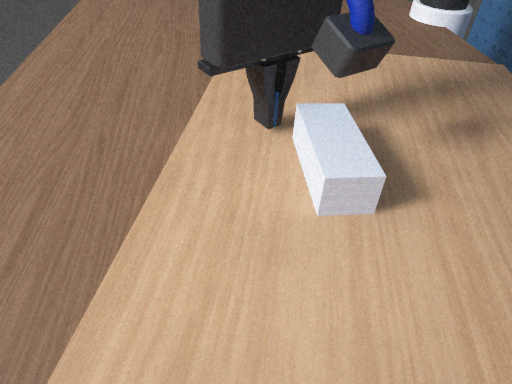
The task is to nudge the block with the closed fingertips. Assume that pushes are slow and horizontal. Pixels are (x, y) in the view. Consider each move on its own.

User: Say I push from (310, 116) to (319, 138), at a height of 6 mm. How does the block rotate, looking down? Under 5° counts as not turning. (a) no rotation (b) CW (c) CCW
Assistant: a

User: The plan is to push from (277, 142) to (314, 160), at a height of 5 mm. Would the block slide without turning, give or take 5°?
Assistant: No

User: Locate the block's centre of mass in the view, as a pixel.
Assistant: (332, 154)

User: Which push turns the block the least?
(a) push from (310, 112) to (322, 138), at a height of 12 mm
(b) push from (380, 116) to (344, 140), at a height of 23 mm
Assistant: (a)

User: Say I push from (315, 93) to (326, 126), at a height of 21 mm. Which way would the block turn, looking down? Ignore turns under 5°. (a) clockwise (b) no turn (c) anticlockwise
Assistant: b

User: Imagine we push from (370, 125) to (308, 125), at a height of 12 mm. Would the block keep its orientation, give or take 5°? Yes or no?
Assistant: No

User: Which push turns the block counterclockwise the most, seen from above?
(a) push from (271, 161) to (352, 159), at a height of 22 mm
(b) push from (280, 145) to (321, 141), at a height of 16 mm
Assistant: (a)

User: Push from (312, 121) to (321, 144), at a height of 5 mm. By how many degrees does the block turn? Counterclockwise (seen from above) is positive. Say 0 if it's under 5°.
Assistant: 0

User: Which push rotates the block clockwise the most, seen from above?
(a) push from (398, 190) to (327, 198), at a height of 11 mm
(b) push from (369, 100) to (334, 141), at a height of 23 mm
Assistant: (a)
